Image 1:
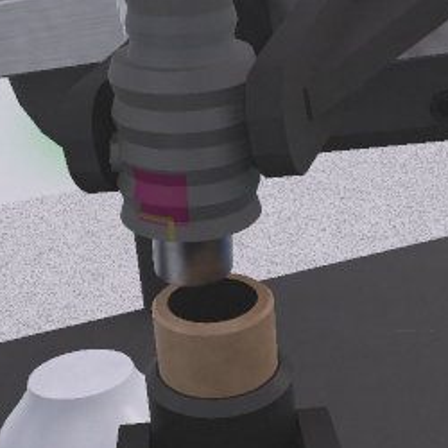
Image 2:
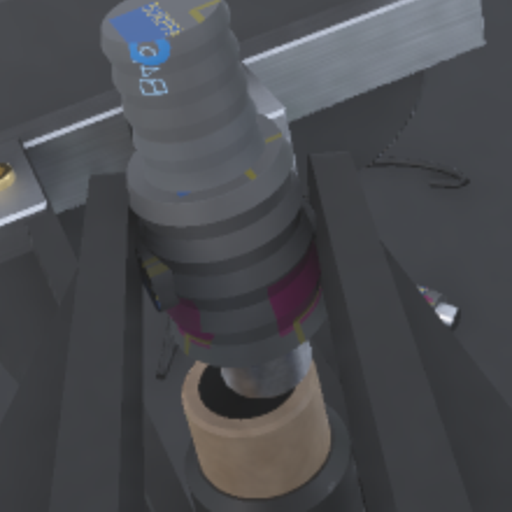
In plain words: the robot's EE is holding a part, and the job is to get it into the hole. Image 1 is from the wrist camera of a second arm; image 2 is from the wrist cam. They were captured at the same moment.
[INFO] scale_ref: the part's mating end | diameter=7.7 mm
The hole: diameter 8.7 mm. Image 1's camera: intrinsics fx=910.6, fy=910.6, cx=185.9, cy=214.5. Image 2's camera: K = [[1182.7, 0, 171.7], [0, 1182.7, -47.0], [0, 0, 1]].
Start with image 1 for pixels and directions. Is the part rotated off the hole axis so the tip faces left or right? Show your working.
Tip at (193, 268)
20 mm back along its center line: (183, 67)
If it were straight, that would be at (174, 66)
The difference has a component of 9.1 px right
At about 11.41 px/mm, that's 9.1 / 11.41 = 0.8 mm
Its back end leans asin(0.8 / 20) = 2° that way, so its tip points left
Answer: Left
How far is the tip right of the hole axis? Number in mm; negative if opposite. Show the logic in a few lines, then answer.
Tip at (193, 268), hole at (212, 299)
Gap along the axis ≈ 2.4 mm
Pushed straight in, it lands at (196, 290)
Its miss has a component of 15.3 px left
Scale that way ≈ 10.33 px/mm
Offset = 15.3 / 10.33 = 1.5 mm
Answer: -1.5
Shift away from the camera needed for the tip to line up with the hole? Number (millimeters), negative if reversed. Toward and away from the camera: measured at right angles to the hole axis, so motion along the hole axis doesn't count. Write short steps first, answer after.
Image 1: tip at (193, 268), hole at (212, 299)
Image 2: tip at (267, 365), hole at (248, 380)
Let g be the gap along the axis, d the offset away from image 1's camera, and s the offset to the right in image 1
s ≈ -1.5 mm
In image 1 it looks 3.1 mm out along the axis: 0.87 g + 0.49 d = 3.1
In image 2 it looks 0.7 mm out along the axis: 0.74 g - 0.66 d - 0.15 s = 0.7
Solving: g = 2.4 mm, d = 2.0 mm
Answer: -2.0
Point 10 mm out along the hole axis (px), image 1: (203, 203)
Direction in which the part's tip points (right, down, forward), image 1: [0.05, 0.91, 0.42]
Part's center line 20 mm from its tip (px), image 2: (207, 167)
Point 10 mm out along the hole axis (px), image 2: (224, 287)
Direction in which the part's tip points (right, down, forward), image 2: [0.26, 0.89, 0.37]
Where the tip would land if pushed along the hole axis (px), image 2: (273, 387)
